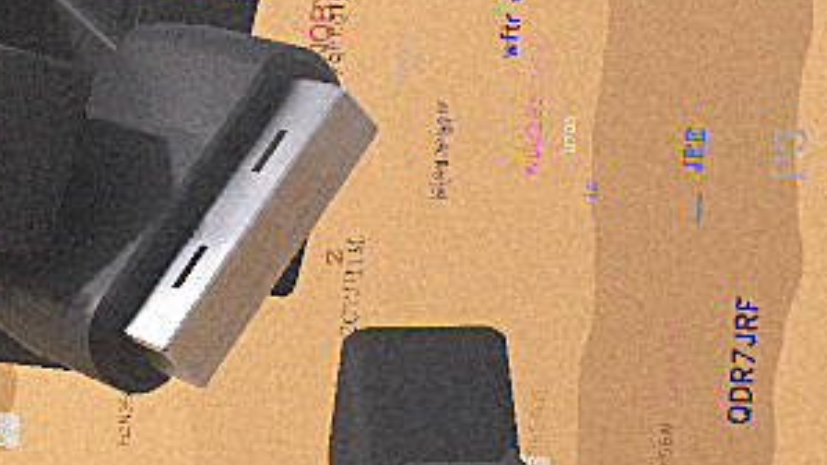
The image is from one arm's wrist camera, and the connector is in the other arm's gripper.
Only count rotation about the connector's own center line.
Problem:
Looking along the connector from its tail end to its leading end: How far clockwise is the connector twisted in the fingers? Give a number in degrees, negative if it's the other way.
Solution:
-27
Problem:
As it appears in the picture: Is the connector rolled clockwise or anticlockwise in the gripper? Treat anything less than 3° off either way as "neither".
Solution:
clockwise
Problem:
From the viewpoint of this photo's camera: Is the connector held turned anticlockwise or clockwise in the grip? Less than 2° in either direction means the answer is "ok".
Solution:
clockwise
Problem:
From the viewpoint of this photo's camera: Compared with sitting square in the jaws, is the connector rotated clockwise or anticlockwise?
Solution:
clockwise
